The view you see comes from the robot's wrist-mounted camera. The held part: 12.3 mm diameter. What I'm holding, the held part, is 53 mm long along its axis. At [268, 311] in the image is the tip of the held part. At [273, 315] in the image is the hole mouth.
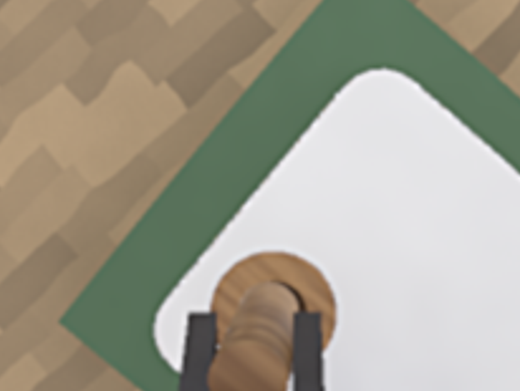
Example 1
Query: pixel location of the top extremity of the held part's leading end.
[268, 281]

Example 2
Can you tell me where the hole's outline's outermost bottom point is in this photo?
[273, 348]

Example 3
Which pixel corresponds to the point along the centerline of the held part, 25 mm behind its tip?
[260, 340]

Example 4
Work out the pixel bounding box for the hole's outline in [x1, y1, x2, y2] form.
[238, 281, 307, 348]

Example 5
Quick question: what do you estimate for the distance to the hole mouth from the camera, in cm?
21.6 cm

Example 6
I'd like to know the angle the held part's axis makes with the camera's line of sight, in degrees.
12 degrees

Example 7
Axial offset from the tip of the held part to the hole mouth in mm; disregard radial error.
Can't tell exactly when looking along the axis: about 11 to 33 mm. A look from the side would help.

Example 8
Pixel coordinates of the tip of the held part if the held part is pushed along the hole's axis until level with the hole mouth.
[270, 295]

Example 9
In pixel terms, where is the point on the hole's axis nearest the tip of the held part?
[270, 332]

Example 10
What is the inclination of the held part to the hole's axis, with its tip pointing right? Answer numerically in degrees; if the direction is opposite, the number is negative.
1

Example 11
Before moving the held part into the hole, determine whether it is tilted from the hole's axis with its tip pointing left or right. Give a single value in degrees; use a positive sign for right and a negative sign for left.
1

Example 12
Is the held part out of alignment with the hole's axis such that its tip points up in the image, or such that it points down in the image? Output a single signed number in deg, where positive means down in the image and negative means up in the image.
-1

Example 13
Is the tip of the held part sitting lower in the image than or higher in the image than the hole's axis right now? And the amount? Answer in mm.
Higher, 4.3 mm

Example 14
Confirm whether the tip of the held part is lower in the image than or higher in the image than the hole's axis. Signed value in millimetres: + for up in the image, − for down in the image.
4.3
